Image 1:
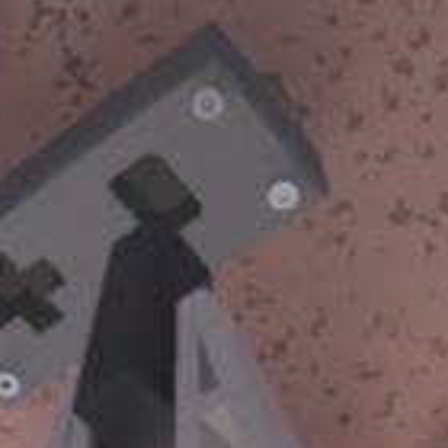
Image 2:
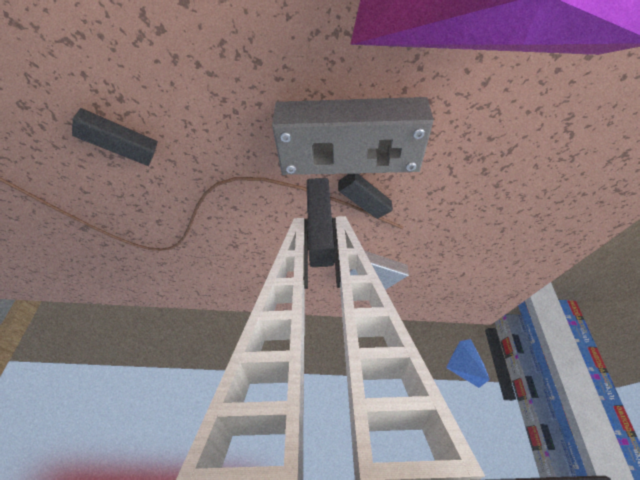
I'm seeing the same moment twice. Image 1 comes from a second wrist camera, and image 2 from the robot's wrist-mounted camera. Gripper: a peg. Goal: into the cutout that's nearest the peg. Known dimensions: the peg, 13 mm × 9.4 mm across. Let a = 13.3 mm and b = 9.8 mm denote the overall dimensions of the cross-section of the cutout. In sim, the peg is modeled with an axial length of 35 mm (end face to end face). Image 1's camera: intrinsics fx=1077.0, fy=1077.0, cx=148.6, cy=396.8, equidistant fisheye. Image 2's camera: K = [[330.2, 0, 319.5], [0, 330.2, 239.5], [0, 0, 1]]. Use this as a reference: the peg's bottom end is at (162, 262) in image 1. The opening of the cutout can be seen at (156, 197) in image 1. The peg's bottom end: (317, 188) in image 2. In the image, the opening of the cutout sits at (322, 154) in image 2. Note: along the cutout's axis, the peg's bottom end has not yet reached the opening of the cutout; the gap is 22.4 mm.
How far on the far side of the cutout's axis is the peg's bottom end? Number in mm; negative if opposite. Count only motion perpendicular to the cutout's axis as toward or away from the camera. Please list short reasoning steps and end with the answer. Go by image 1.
Image 1: leading end at (162, 262), cutout at (156, 197)
Image 2: leading end at (317, 188), cutout at (322, 154)
Let g be the gap along the axis, d the offset away from image 1's camera, and s the offset to the right in image 1
s ≈ 1.6 mm
In image 1 it looks 8.9 mm out along the axis: 0.43 g + 0.9 d - 0.01 s = 8.9
In image 2 it looks 14.3 mm out along the axis: 0.65 g - 0.59 d - 0.47 s = 14.3
Solving: g = 22.4 mm, d = -0.8 mm
=> -0.8

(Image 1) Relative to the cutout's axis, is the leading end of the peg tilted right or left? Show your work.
Leading end at (162, 262)
30 mm back along its center line: (139, 396)
If it were straight, that would be at (154, 389)
The difference has a component of 14.4 px left
At about 8.79 px/mm, that's 14.4 / 8.79 = 1.6 mm
Its tail end leans asin(1.6 / 30) = 3° that way, so its leading end points right
=> right

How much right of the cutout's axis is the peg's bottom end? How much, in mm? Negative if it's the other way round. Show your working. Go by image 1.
Leading end at (162, 262), cutout at (156, 197)
Gap along the axis ≈ 22.4 mm
Pushed straight in, it lands at (166, 193)
Its miss has a component of 10.5 px right
Scale that way ≈ 6.46 px/mm
Offset = 10.5 / 6.46 = 1.6 mm
=> 1.6

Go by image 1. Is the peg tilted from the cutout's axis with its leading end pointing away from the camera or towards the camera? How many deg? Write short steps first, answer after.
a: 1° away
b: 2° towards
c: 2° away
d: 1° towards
Leading end at (162, 262)
30 mm back along its center line: (139, 396)
If it were straight, that would be at (154, 389)
The difference has a component of 8.3 px away from the camera
At about 7.13 px/mm, that's 8.3 / 7.13 = 1.2 mm
Its tail end leans asin(1.2 / 30) = 2° that way, so its leading end points towards the camera
=> b

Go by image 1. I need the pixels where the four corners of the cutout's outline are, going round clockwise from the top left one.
(104, 184), (153, 148), (207, 210), (158, 243)

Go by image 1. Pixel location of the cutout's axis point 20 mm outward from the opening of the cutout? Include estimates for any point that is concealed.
(151, 258)

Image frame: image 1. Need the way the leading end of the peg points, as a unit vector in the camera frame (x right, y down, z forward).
[0.10, -0.61, 0.79]

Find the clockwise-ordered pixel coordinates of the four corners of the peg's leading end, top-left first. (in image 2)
(306, 178), (328, 177), (328, 198), (307, 199)

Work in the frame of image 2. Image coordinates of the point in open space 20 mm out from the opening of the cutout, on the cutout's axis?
(322, 185)

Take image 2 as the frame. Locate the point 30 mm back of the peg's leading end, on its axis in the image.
(321, 246)

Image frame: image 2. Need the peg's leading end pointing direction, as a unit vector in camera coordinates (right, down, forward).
[-0.04, -0.82, 0.57]

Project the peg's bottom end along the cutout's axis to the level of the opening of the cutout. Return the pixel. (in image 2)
(319, 154)
